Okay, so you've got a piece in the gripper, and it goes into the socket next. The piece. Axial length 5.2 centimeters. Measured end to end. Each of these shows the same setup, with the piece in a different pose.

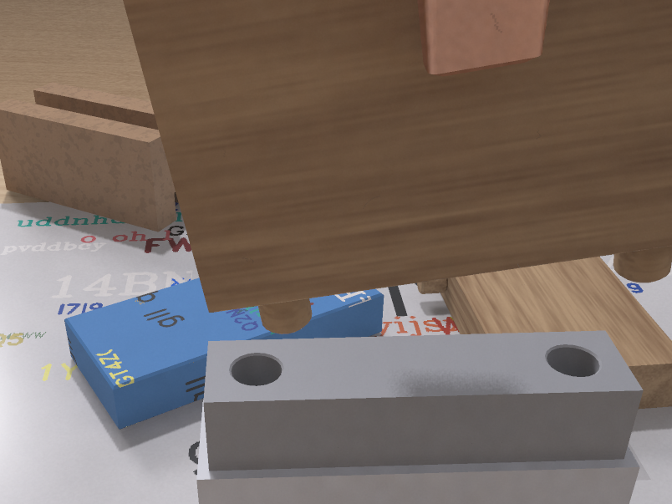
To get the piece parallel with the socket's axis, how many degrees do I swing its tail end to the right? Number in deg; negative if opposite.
7.5
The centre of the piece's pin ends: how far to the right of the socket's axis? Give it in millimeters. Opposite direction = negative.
5.1
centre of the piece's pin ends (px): (461, 295)
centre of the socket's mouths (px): (415, 364)
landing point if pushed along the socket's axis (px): (450, 384)
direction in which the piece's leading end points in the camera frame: [0.17, 0.79, 0.59]

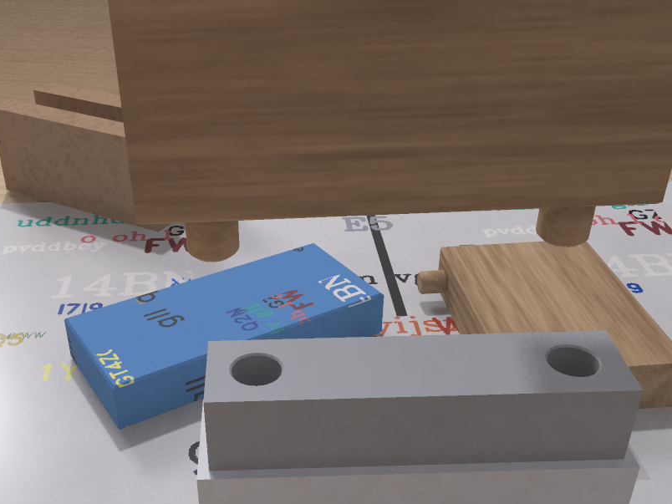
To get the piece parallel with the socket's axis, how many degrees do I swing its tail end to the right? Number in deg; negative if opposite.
-0.3
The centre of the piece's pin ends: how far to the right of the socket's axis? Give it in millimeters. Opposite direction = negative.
-4.8
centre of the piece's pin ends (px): (388, 243)
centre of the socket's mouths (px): (415, 364)
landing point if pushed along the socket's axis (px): (380, 366)
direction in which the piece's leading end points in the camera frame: [0.02, 0.82, 0.57]

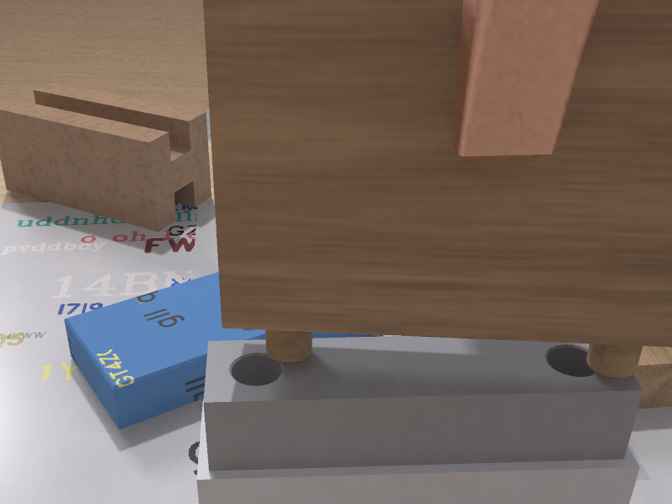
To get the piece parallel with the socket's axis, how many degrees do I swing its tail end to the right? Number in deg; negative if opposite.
0.5
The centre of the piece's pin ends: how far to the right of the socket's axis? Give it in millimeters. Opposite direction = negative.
4.3
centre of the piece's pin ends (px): (446, 360)
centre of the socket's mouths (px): (415, 364)
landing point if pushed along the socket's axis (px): (446, 361)
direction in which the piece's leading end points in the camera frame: [0.02, 0.86, 0.50]

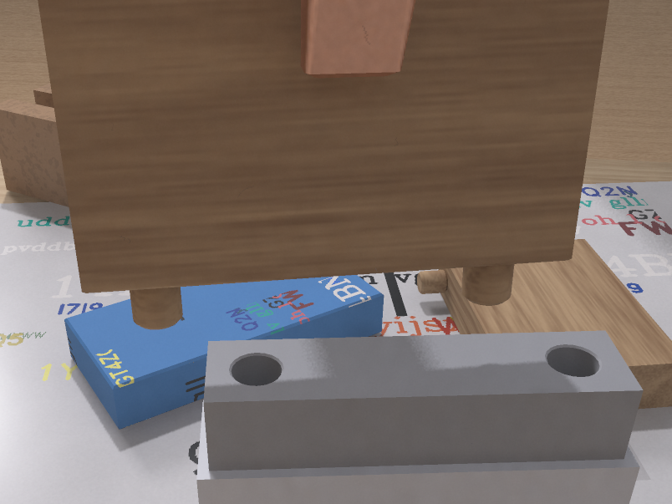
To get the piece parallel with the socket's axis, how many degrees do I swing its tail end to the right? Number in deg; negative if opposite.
1.4
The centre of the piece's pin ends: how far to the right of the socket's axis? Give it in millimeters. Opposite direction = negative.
-13.0
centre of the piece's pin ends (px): (324, 308)
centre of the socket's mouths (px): (415, 364)
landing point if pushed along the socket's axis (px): (323, 363)
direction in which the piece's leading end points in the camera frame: [0.03, 0.89, 0.46]
